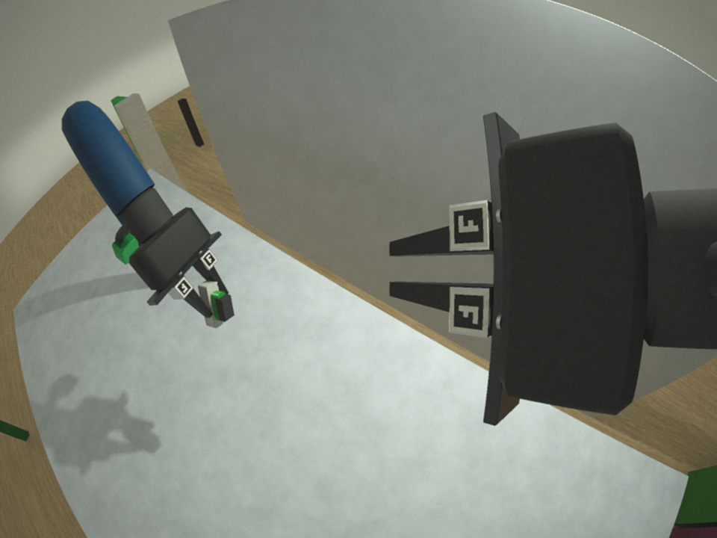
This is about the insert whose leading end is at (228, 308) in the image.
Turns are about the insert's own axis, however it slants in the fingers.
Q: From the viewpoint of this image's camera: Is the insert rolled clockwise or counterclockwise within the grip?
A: Clockwise
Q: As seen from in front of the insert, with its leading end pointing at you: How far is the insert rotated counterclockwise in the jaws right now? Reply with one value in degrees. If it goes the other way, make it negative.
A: -23
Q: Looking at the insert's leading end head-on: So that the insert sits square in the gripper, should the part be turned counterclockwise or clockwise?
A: Counterclockwise
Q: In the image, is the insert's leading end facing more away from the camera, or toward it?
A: Toward
